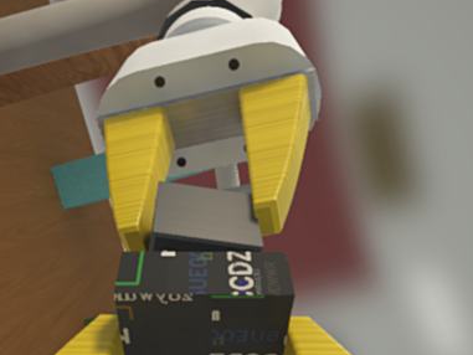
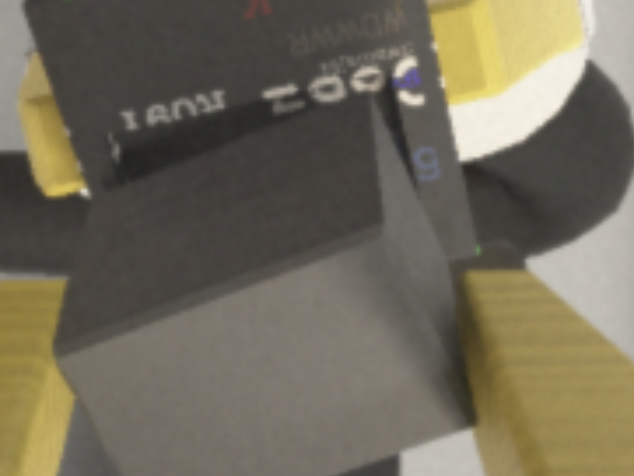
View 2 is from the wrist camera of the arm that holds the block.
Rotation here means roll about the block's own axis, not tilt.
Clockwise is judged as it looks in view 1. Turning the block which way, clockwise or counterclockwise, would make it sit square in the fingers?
Counterclockwise
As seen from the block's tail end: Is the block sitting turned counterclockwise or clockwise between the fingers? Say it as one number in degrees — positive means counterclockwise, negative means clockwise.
23.4
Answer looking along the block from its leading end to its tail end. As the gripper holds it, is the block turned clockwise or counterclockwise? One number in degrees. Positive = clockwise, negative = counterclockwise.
23.4
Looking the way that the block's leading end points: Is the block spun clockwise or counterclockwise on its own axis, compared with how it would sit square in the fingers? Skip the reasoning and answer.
Counterclockwise
